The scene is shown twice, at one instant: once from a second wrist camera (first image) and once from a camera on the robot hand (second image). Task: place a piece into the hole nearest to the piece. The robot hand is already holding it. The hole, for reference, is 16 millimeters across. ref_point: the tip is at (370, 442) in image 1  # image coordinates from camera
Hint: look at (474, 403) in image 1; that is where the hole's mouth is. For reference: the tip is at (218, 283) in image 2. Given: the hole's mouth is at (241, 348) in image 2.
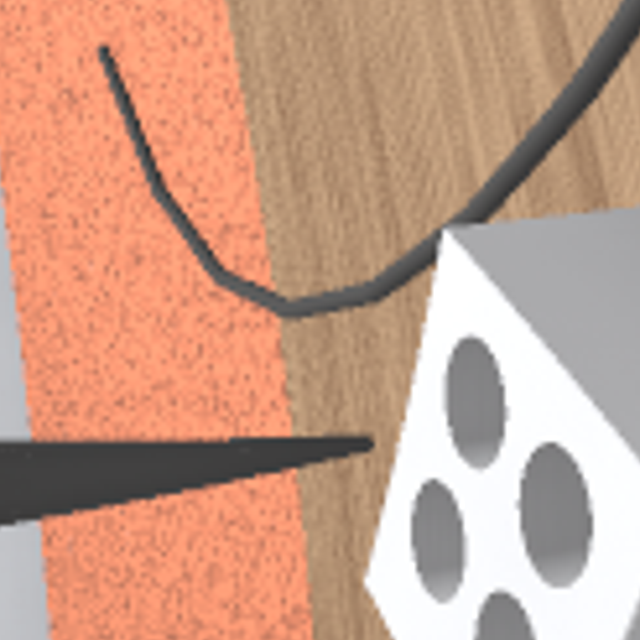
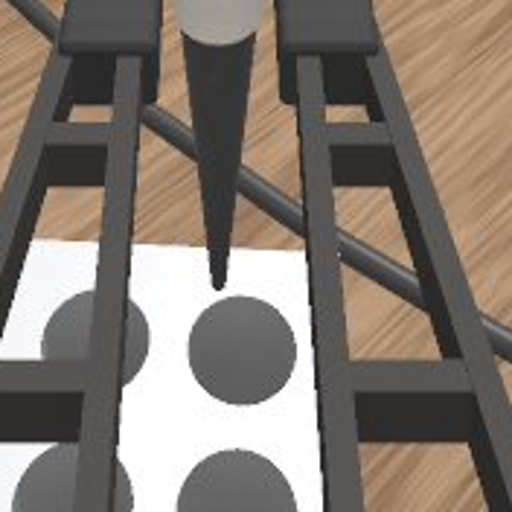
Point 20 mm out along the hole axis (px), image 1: (322, 423)
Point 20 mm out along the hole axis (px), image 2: (242, 248)
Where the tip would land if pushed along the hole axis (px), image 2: (218, 350)
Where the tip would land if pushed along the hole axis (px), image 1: (469, 428)
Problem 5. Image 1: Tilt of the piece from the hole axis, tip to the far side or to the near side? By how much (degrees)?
0.0 degrees
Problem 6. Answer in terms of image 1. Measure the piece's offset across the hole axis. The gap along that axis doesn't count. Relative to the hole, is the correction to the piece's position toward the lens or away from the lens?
Toward the lens
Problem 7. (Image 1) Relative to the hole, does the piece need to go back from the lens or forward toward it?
Forward toward the lens, 1.8 mm.
